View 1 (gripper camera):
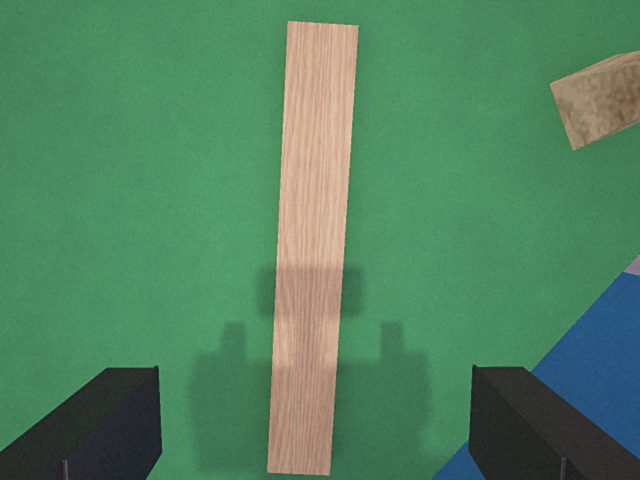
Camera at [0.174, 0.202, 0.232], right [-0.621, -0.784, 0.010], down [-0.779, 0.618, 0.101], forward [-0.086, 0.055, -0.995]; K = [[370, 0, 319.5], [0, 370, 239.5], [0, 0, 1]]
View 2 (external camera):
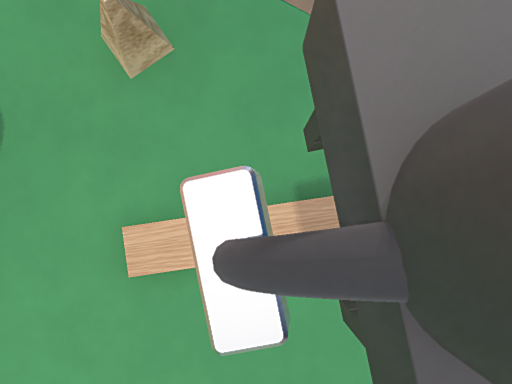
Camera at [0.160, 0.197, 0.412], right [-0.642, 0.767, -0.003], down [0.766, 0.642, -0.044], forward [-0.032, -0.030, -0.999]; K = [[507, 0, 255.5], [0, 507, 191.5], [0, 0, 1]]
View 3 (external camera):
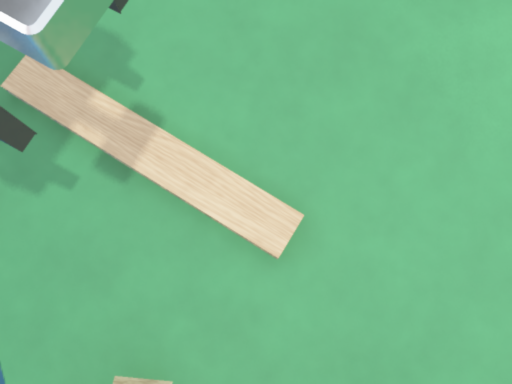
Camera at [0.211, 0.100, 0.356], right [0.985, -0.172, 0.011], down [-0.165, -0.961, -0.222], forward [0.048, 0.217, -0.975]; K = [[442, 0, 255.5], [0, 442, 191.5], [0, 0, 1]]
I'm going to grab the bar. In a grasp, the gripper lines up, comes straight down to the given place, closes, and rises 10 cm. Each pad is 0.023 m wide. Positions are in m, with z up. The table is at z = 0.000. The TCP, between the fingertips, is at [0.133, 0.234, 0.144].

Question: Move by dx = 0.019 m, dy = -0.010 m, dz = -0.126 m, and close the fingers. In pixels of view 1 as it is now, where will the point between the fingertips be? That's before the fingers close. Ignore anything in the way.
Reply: [310, 254]

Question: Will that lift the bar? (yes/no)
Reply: no

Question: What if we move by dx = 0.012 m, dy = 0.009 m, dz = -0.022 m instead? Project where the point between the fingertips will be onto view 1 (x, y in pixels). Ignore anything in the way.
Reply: [268, 359]

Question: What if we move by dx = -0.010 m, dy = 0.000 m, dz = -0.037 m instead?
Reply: [333, 370]
